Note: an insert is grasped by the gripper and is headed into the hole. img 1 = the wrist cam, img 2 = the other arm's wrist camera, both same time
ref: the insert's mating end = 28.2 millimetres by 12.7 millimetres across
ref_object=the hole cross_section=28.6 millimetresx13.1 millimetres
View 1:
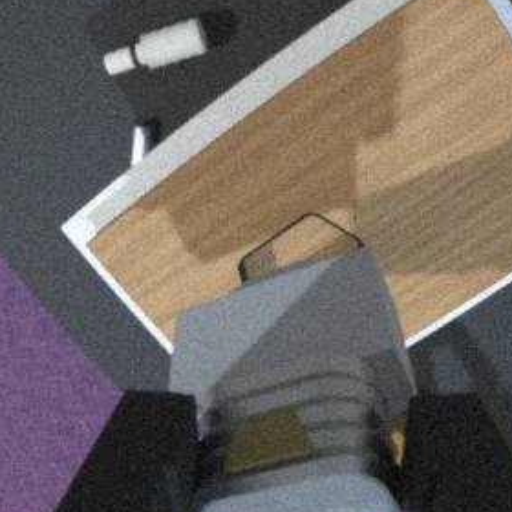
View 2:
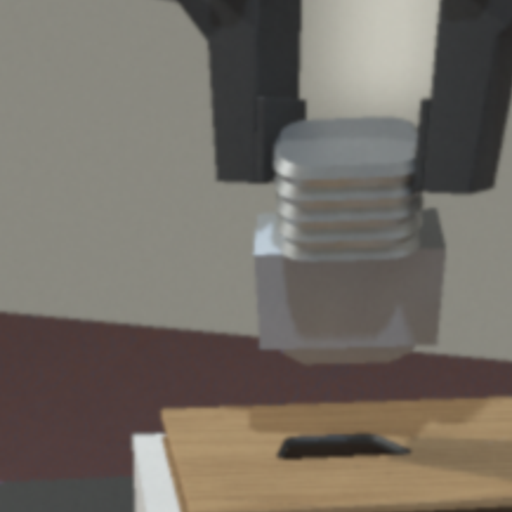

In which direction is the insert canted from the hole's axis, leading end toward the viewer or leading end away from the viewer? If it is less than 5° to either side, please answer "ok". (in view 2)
Away
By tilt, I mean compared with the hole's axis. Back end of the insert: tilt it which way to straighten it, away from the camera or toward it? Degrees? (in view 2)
Away from the camera, 21°
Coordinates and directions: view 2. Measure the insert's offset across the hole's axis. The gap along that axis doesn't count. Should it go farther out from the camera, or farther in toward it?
Farther in toward the camera, 4.0 mm.
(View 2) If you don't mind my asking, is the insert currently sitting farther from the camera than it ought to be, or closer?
farther
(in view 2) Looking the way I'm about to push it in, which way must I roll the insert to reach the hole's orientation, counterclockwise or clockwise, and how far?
Counterclockwise, 13°.
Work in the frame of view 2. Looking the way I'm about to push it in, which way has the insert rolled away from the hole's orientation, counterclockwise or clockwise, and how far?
Clockwise, 13°.
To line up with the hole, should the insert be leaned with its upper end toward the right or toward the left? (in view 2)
Its upper end should be leaned toward the right.
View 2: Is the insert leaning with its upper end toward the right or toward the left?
Its upper end is leaning toward the left.
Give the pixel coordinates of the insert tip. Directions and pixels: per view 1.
[285, 283]
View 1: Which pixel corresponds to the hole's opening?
[292, 262]
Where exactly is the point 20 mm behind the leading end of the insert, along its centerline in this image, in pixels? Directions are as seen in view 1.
[292, 368]
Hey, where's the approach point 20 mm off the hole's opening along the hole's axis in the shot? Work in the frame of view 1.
[290, 301]
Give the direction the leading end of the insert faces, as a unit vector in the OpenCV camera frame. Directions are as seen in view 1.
[-0.04, -0.67, 0.75]
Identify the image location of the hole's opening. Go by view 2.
[338, 445]
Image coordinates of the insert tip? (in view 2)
[346, 351]
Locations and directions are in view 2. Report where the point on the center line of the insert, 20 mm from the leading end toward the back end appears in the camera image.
[347, 269]
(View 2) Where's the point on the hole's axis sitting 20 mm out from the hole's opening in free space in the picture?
[343, 358]
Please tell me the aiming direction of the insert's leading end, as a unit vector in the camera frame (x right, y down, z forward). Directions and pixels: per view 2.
[0.06, 0.74, 0.67]
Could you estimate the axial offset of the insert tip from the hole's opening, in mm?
20.4
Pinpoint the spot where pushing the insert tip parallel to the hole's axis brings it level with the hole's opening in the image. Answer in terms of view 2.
[340, 439]
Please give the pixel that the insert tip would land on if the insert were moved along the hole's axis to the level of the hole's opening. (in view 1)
[288, 245]
